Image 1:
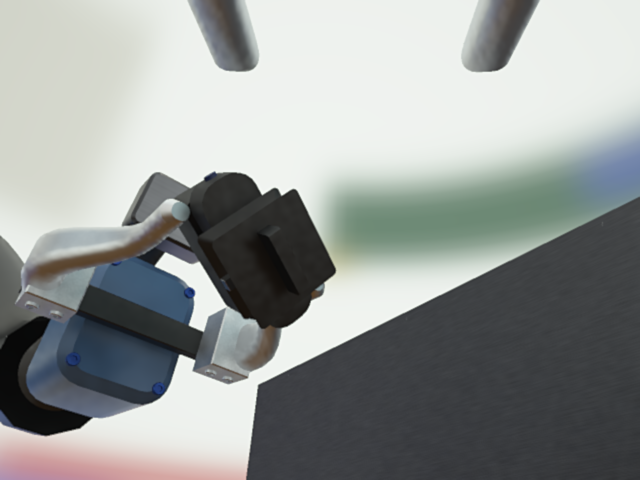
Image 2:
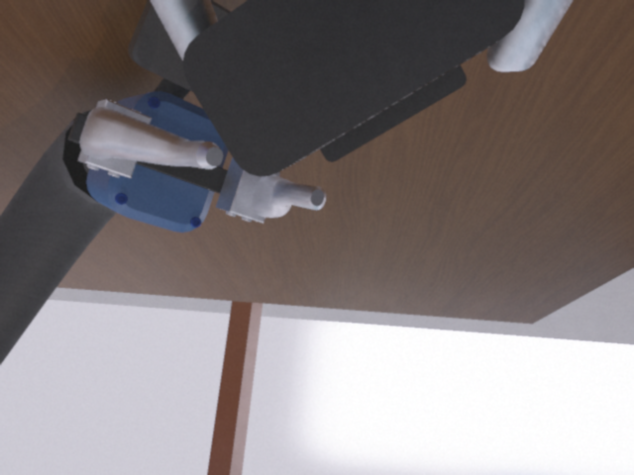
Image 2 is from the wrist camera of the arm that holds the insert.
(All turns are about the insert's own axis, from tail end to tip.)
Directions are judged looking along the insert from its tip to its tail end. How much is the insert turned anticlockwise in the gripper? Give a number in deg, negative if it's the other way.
-31
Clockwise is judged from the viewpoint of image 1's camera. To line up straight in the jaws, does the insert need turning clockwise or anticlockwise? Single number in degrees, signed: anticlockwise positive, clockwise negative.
31
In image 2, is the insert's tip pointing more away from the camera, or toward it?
away
